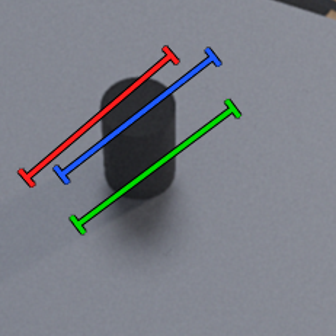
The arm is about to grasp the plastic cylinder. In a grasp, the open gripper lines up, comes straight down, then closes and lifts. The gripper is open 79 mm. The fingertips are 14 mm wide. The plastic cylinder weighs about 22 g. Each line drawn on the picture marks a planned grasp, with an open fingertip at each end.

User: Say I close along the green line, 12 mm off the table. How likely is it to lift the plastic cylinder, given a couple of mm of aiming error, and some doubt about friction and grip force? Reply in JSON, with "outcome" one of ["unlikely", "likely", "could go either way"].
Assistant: {"outcome": "likely"}
